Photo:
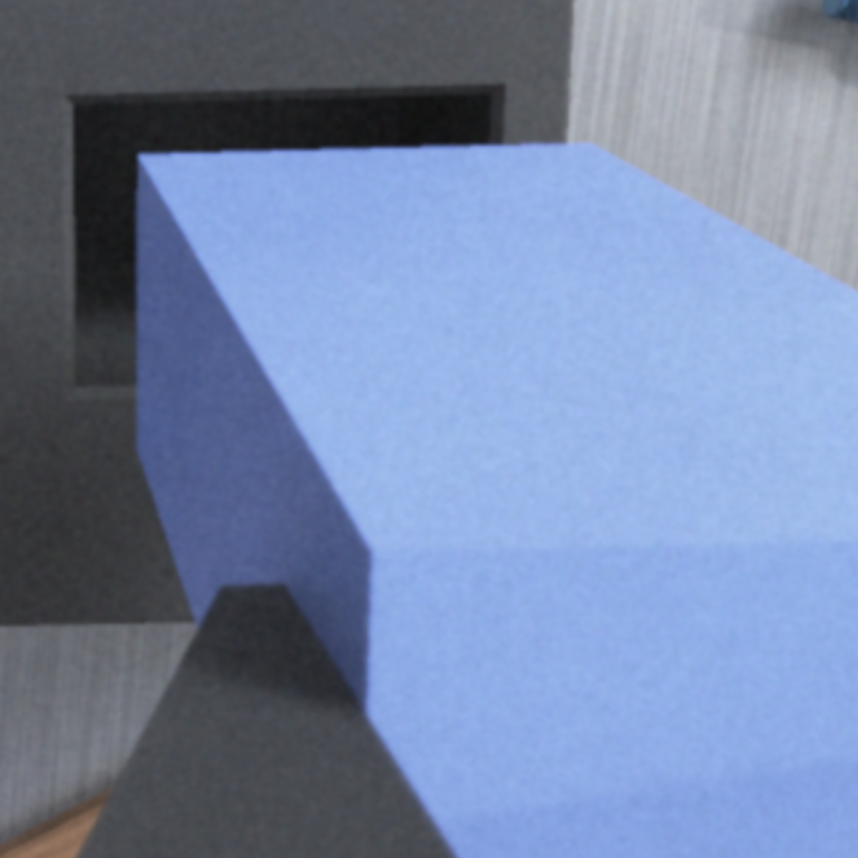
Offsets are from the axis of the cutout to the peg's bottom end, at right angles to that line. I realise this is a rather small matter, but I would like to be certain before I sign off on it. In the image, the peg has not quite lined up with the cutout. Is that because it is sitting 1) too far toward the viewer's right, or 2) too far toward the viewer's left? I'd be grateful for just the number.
1
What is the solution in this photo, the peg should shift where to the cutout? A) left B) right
A
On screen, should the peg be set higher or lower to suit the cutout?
lower
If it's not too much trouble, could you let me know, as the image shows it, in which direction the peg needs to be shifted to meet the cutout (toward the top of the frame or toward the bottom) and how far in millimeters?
Toward the bottom of the frame, 1 mm
